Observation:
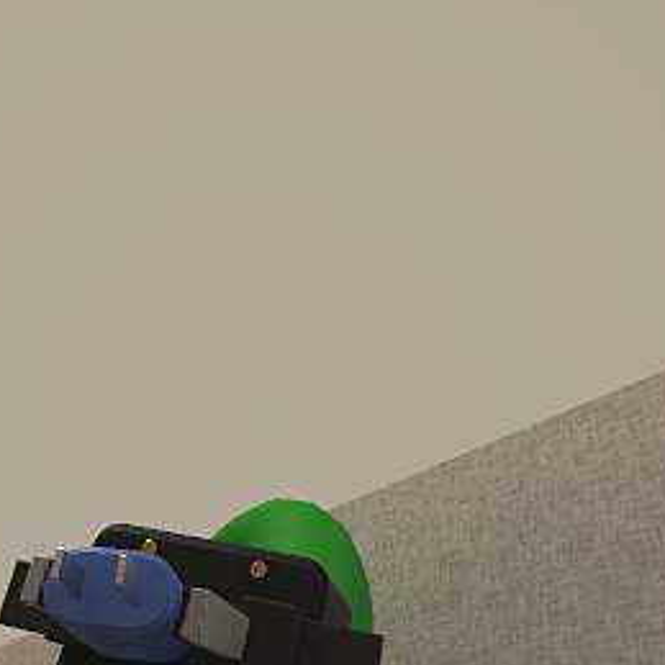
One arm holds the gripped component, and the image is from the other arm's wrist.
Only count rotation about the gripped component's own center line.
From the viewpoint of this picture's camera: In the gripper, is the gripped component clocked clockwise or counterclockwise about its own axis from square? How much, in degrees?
Counterclockwise, 7 degrees
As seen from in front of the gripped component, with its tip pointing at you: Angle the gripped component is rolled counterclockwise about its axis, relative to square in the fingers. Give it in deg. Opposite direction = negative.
+7
